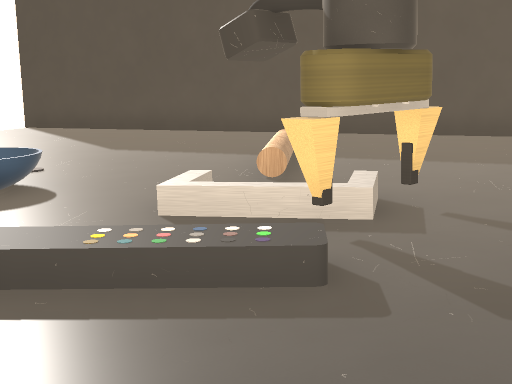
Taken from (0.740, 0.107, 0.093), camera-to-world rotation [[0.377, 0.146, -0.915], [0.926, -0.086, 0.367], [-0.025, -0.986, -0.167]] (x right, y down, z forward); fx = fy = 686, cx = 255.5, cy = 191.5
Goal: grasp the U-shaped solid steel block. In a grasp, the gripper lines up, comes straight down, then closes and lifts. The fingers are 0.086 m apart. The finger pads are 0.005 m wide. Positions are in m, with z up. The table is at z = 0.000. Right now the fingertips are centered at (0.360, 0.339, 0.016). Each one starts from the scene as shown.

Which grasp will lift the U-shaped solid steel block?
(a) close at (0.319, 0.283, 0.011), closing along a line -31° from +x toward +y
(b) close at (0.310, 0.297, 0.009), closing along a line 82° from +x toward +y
(a)
